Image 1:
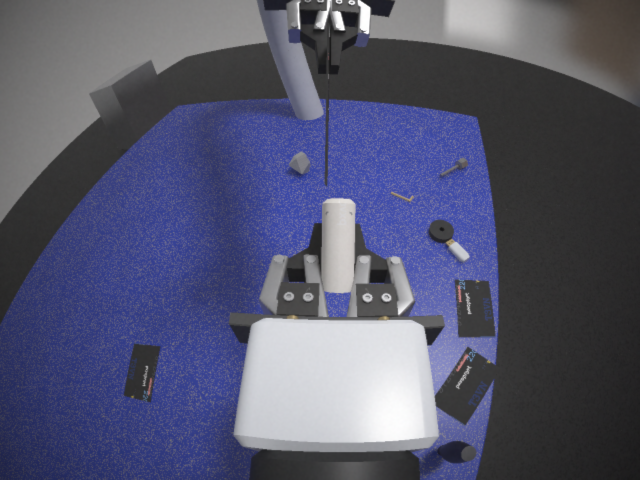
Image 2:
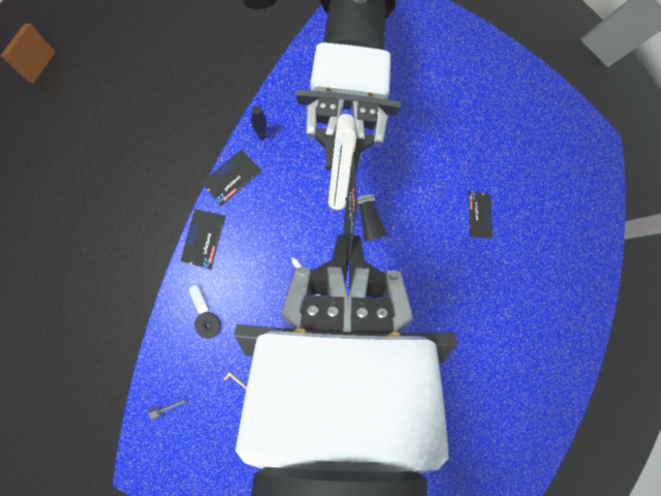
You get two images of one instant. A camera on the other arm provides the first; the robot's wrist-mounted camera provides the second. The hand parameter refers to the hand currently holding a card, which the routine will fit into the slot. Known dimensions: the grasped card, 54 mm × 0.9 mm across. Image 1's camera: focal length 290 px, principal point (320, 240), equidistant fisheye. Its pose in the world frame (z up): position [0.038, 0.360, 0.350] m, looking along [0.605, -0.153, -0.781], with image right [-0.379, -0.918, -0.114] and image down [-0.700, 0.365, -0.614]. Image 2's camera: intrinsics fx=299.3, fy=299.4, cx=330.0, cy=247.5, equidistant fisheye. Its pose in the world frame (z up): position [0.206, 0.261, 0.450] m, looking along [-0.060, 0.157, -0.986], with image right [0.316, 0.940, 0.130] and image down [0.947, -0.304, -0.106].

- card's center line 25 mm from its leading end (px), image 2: (348, 201)
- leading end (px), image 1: (326, 185)
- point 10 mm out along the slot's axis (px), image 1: (341, 185)
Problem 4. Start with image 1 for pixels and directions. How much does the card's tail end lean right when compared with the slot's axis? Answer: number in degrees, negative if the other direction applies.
1
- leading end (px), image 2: (348, 186)
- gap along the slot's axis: 10 mm
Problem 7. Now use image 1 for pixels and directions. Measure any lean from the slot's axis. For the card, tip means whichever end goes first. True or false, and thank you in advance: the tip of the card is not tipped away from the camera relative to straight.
False
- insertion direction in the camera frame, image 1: [-0.01, 1.00, 0.07]
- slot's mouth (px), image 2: (337, 177)
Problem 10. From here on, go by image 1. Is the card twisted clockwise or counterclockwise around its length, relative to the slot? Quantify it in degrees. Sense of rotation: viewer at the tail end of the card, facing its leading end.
0 degrees
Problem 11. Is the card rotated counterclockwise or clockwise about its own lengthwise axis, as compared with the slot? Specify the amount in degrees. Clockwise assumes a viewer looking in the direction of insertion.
0 degrees
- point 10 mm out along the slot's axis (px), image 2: (337, 183)
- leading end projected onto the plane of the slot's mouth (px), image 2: (348, 180)
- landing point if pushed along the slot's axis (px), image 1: (326, 203)
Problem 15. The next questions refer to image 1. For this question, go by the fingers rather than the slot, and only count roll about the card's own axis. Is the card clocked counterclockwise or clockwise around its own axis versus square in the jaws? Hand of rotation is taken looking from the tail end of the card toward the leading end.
clockwise
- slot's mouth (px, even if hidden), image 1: (341, 203)
